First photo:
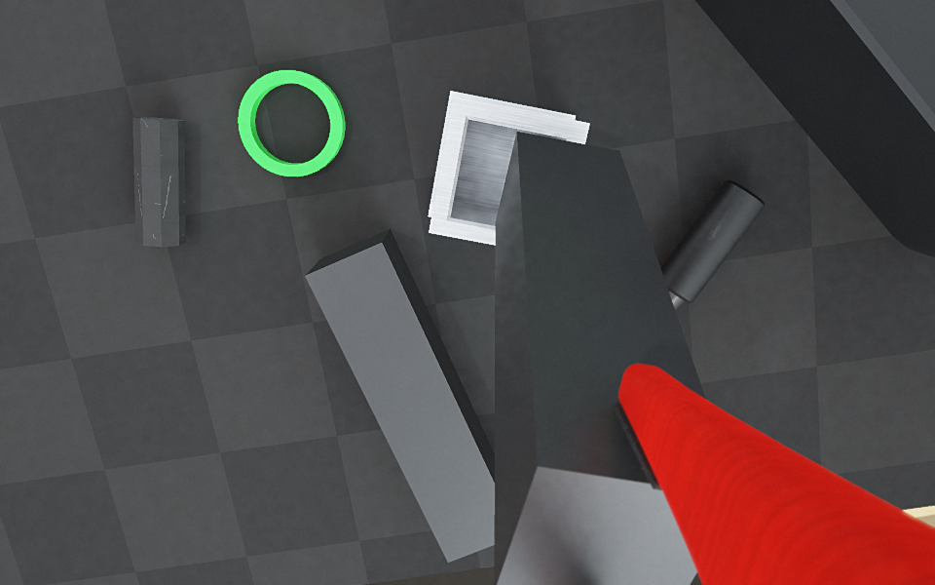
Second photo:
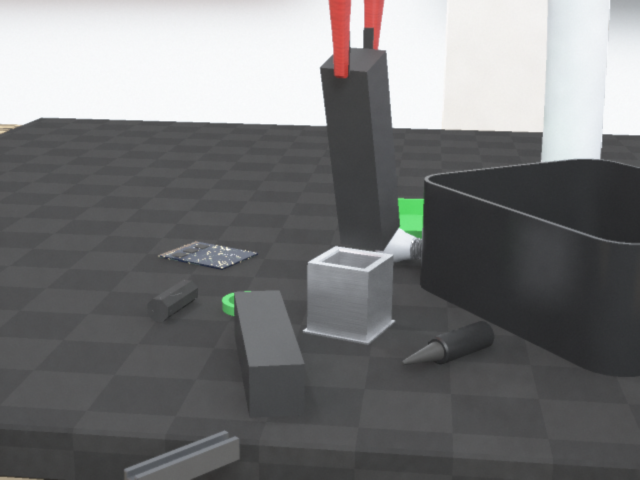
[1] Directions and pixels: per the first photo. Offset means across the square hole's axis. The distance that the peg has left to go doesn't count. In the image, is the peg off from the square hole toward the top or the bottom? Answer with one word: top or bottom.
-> bottom

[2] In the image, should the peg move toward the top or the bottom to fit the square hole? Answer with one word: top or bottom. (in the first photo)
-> top

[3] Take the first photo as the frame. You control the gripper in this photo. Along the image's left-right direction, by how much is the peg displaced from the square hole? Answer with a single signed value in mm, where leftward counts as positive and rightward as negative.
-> -12.2 mm

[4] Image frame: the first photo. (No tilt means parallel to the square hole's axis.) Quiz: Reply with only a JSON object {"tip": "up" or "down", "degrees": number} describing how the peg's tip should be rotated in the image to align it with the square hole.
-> {"tip": "down", "degrees": 20}

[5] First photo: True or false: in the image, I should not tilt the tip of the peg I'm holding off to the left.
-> False
